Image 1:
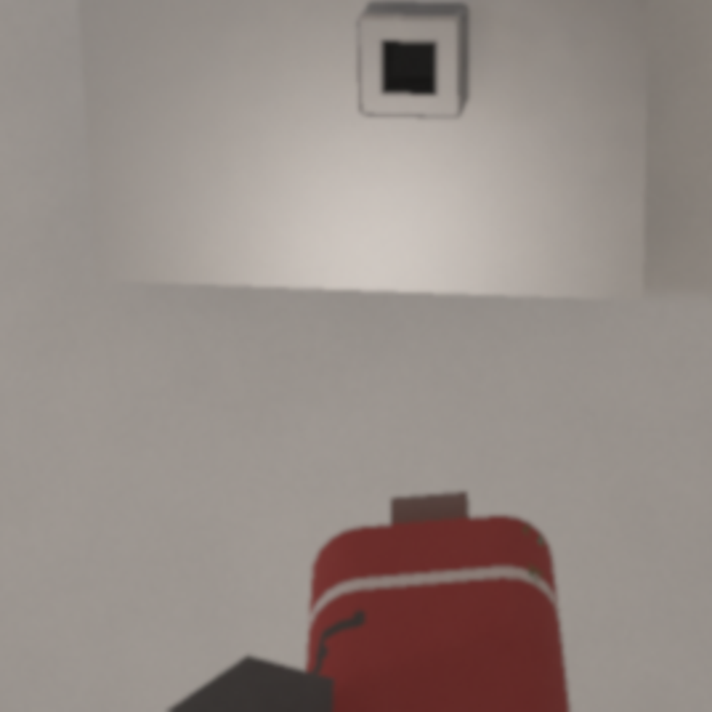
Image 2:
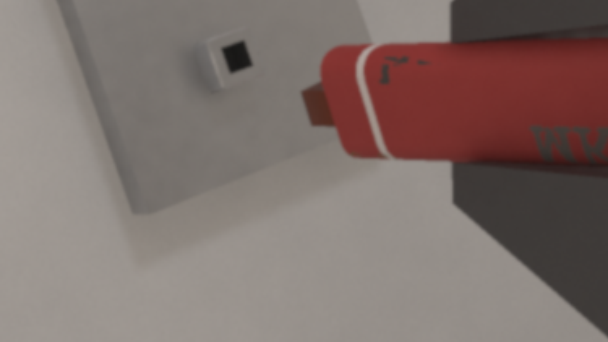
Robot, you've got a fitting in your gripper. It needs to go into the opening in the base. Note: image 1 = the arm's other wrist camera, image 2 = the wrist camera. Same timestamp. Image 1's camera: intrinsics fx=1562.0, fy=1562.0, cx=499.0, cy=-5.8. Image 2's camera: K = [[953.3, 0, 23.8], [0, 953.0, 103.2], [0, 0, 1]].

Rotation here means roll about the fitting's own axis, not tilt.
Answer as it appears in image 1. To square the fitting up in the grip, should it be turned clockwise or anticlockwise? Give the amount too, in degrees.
clockwise, 21 deg
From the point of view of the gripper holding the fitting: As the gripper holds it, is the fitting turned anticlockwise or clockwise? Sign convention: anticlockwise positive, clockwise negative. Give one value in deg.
21
